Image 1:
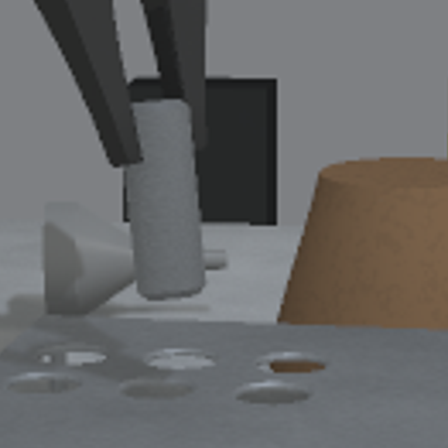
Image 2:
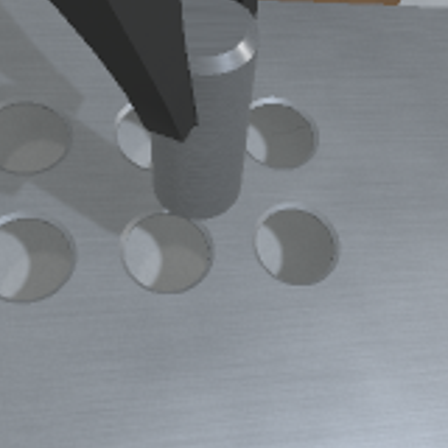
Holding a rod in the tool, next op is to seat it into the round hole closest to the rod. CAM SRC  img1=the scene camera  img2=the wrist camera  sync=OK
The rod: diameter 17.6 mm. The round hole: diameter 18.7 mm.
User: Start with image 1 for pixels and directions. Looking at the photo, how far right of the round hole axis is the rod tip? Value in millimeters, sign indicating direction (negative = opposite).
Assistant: 4

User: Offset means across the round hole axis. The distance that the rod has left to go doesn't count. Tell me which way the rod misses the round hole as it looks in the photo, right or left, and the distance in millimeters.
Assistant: Right, 4 millimeters

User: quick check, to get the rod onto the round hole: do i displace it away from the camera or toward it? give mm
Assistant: toward the camera, 3 mm

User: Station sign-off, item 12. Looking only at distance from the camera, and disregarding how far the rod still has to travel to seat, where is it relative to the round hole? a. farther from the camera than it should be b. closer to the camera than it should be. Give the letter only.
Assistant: a

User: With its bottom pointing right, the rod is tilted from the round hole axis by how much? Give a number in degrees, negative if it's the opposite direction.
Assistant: 5

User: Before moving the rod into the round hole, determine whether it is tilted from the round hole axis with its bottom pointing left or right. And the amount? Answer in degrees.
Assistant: 5 degrees right

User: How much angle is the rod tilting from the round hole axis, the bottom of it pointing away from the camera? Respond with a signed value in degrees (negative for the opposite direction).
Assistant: -6

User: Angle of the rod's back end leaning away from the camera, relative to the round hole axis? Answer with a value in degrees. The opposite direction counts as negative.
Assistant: 6
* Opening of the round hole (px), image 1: [156, 387]
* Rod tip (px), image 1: [172, 296]
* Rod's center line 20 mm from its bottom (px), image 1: [164, 216]
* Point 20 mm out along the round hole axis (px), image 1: [155, 310]
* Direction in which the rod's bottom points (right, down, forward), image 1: [0.10, 0.97, 0.23]
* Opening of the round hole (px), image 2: [167, 249]
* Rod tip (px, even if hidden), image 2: [197, 187]
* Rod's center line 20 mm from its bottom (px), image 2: [199, 129]
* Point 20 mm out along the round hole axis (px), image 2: [178, 210]
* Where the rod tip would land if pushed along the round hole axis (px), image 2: [182, 234]
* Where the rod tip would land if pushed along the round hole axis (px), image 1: [173, 384]
